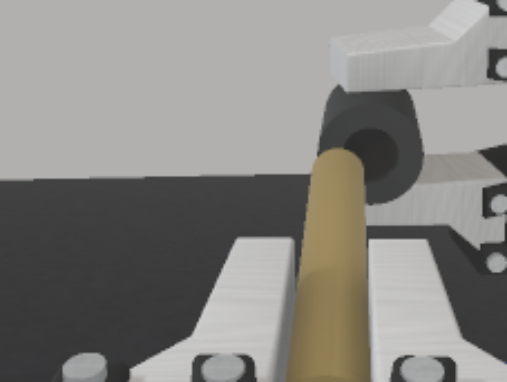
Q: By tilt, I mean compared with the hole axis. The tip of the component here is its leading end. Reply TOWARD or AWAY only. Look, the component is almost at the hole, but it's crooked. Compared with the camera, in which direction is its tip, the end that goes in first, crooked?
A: TOWARD
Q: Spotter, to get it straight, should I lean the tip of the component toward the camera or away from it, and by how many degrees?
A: Away from the camera, 2.5°
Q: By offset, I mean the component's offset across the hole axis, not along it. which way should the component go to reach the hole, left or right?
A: right
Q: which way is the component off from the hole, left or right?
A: left
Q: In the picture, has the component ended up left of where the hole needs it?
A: Yes
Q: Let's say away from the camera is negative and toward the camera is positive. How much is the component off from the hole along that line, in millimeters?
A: -4.0 mm
